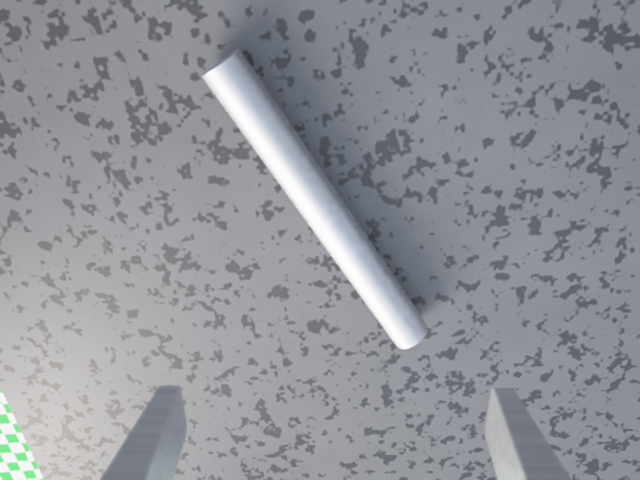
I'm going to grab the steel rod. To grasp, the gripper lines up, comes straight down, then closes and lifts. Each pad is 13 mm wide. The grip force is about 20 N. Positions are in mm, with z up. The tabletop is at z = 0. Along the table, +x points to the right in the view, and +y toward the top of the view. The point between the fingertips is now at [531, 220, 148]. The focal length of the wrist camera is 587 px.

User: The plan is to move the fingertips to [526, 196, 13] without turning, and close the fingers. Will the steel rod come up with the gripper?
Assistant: No.

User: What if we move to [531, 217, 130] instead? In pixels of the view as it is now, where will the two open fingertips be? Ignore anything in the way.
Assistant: [202, 360] and [468, 362]

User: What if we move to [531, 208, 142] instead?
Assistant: [196, 425] and [474, 428]

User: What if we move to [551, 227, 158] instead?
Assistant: [275, 420] and [619, 423]
